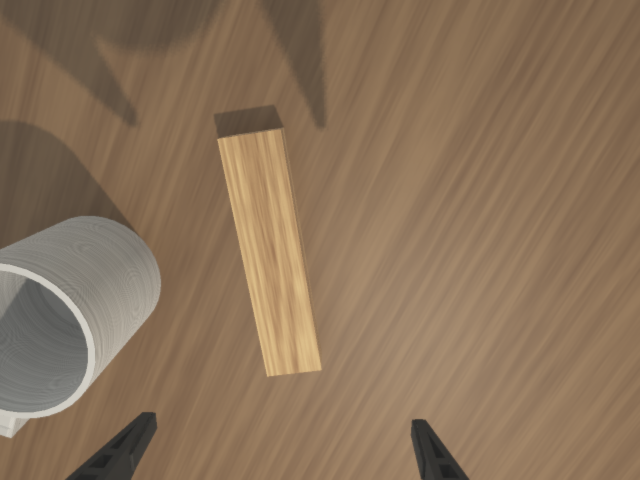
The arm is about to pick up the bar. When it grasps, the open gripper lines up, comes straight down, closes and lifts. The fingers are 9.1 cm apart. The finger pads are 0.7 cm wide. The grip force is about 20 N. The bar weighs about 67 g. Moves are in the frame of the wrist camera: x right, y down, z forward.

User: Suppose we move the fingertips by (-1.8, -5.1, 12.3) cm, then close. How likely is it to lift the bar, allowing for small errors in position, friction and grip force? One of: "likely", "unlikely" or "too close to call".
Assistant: likely
